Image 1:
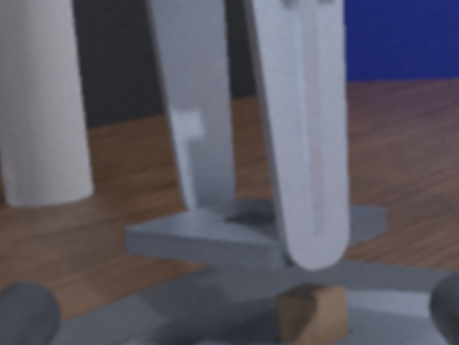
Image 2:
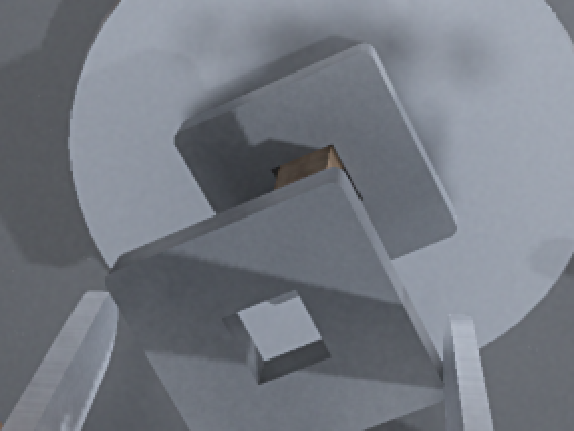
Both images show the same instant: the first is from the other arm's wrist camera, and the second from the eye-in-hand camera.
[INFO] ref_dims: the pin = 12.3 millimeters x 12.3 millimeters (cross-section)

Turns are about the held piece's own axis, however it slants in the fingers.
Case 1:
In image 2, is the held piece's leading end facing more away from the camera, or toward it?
Away
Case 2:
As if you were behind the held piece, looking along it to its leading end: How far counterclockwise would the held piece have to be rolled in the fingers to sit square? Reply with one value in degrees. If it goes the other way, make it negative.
-29
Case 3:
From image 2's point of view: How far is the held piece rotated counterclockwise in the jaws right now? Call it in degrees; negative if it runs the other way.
29
